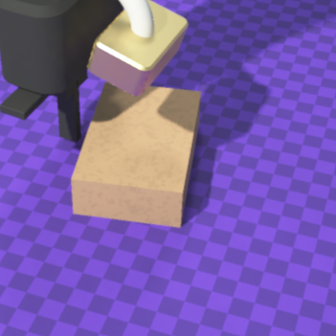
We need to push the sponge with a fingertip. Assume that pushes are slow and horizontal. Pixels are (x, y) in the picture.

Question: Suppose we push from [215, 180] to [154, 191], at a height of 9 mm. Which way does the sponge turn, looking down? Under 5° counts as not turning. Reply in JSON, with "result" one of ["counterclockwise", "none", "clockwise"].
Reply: {"result": "clockwise"}
